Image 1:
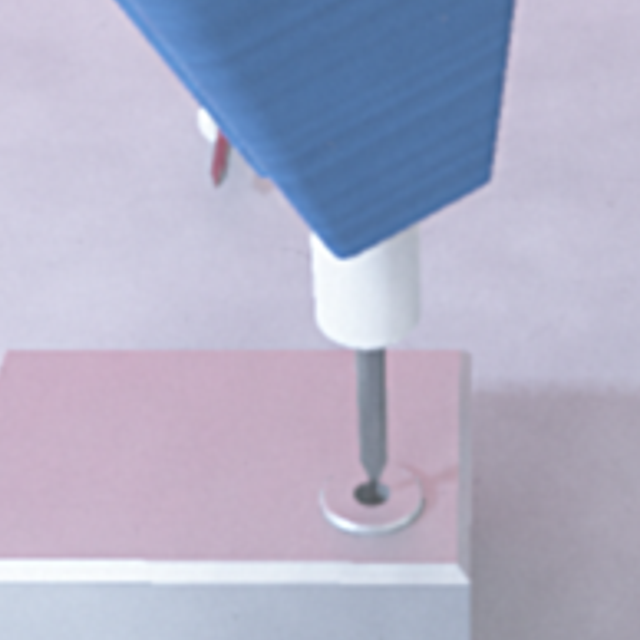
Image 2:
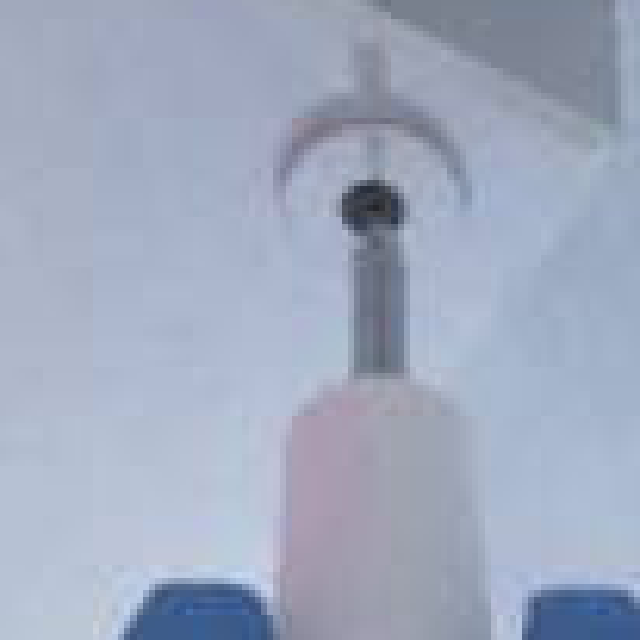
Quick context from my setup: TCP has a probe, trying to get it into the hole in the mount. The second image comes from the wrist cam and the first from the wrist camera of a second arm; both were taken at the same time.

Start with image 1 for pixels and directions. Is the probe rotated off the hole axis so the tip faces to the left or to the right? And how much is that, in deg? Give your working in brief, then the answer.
Tip at (374, 488)
30 mm back along its center line: (368, 288)
If it were straight, that would be at (365, 277)
The difference has a component of 2.4 px to the right
At about 9.35 px/mm, that's 2.4 / 9.35 = 0.3 mm
Its back end leans asin(0.3 / 30) = 1° that way, so its tip points to the left
Final answer: Left, 1°
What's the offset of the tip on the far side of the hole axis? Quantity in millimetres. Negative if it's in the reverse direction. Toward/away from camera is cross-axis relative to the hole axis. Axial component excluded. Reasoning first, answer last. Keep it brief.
Image 1: tip at (374, 488), hole at (371, 493)
Image 2: tip at (377, 214), hole at (372, 210)
Let g be the gap along the axis, d the offset away from image 1's camera, and s the offset to the right in image 1
s ≈ 0.4 mm
In image 1 it looks 0.6 mm out along the axis: 0.76 g + 0.66 d = 0.6
In image 2 it looks 0.4 mm across the axis (right is positive): -0.96 d + 0.27 s = 0.4
Solving: g = 1.1 mm, d = -0.3 mm
Final answer: -0.3
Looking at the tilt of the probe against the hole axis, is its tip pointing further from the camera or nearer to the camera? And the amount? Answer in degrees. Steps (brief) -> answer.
Tip at (374, 488)
30 mm back along its center line: (368, 288)
If it were straight, that would be at (365, 277)
The difference has a component of 11.4 px nearer to the camera
At about 5.2 px/mm, that's 11.4 / 5.2 = 2.2 mm
Its back end leans asin(2.2 / 30) = 4° that way, so its tip points further from the camera
Final answer: Further, 4°
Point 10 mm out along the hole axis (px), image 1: (368, 429)
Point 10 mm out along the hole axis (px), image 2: (362, 287)
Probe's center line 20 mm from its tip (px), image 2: (379, 387)
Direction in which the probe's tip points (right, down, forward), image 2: [-0.12, -0.57, 0.81]
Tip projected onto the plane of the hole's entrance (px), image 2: (379, 207)
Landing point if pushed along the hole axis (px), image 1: (375, 494)
